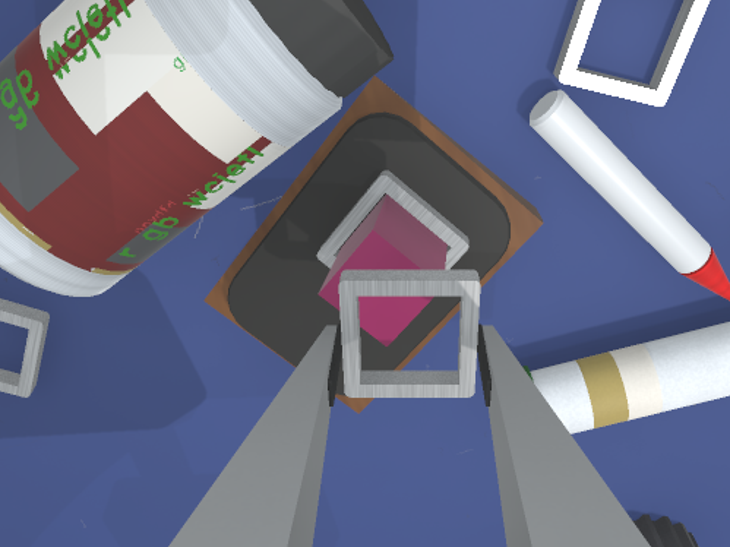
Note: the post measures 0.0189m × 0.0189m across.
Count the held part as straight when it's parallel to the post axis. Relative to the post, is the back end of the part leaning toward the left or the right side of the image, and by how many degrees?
Toward the right side, 5.2 degrees
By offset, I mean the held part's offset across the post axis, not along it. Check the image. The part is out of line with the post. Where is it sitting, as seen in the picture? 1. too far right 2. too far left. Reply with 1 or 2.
1
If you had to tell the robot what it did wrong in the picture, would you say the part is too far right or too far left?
I'd say it's too far right.
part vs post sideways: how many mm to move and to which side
8 mm, left
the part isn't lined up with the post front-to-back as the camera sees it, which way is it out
back, away from the camera
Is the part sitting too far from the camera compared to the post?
Yes
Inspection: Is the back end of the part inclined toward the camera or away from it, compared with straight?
The back end is inclined 2.9° away from the camera.
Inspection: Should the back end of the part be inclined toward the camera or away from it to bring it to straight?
The back end should be inclined 2.9° toward the camera.
